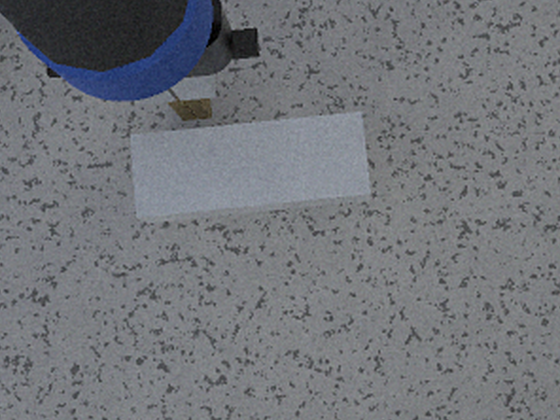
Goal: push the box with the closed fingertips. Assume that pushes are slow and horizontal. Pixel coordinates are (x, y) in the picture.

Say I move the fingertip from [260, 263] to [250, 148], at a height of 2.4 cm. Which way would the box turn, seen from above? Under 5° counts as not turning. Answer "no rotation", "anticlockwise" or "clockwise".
no rotation
